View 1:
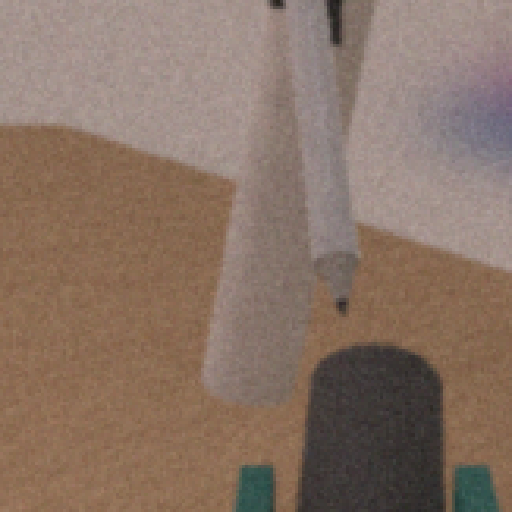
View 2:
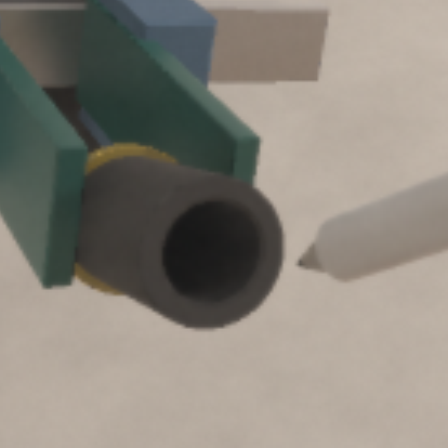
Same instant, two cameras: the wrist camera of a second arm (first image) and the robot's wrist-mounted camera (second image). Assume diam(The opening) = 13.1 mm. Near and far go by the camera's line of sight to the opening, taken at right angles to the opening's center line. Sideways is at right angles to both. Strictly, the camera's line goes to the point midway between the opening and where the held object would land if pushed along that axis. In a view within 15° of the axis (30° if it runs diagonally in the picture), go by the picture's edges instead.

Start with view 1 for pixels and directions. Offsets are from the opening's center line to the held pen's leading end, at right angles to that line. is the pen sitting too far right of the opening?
no

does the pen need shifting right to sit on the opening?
yes

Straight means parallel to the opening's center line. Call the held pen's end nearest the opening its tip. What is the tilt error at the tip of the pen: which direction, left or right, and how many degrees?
Right, 10°

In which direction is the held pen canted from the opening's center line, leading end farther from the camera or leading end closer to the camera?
Farther
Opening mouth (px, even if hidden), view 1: (375, 386)
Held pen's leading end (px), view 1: (343, 315)
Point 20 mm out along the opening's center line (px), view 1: (379, 291)
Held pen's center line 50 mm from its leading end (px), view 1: (313, 72)
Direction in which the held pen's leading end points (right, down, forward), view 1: [0.10, 0.86, -0.50]
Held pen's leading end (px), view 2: (299, 263)
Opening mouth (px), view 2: (213, 252)
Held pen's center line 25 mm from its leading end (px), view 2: (423, 219)
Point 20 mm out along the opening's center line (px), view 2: (274, 275)
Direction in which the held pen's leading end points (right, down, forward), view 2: [-0.62, 0.31, 0.72]
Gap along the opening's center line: 0.0142 m
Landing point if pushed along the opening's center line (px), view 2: (255, 248)
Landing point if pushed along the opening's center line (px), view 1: (337, 384)

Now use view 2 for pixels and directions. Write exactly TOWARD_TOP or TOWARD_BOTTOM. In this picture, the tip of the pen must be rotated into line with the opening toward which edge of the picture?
TOWARD_TOP

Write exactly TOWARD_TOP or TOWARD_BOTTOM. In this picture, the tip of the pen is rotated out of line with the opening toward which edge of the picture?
TOWARD_BOTTOM
